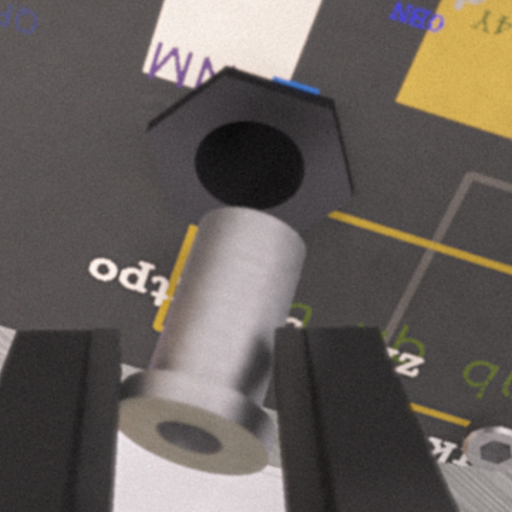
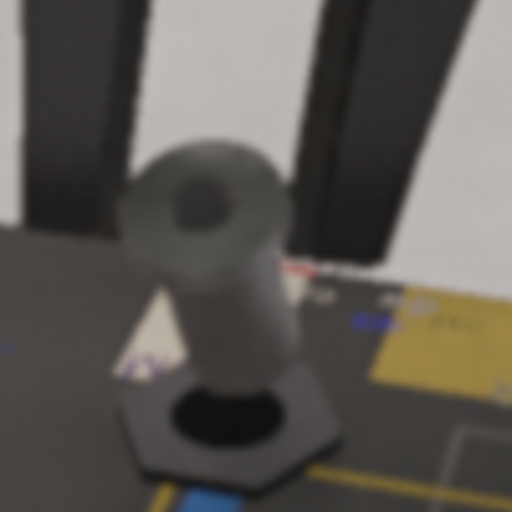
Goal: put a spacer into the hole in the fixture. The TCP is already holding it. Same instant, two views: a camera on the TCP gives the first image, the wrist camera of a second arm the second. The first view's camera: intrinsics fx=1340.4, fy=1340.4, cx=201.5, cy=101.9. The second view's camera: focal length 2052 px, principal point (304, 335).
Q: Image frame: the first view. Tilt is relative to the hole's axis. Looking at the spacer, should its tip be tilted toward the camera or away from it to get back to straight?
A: away
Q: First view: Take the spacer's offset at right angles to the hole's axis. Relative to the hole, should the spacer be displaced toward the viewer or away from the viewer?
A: Toward the viewer
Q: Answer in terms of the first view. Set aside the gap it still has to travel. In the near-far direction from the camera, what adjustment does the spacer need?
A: Move it nearer the camera.
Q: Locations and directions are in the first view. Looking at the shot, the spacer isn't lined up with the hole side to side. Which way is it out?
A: Right
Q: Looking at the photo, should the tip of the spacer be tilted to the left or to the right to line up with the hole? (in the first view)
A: To the left.
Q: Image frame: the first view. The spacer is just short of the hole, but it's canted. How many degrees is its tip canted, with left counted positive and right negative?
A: -7°
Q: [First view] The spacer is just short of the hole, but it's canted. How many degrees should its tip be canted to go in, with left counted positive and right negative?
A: +7°
